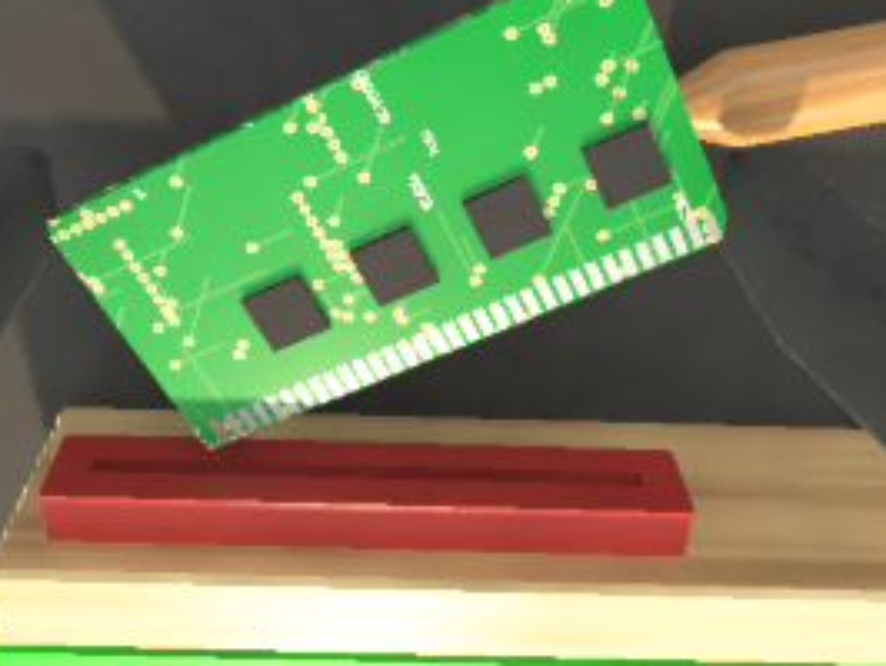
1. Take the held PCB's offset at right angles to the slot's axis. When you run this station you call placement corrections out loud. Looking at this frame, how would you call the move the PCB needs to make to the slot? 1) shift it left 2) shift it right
1
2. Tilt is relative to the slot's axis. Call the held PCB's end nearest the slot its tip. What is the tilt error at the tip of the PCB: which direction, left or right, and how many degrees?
Right, 28°
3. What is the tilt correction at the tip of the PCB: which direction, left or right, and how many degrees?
Left, 28°
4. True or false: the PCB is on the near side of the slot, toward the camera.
False
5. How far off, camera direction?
3 mm too far from the camera.
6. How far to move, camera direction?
3 mm toward the camera.
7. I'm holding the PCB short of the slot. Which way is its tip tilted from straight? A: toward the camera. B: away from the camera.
B
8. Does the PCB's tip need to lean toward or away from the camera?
It needs to lean toward the camera.
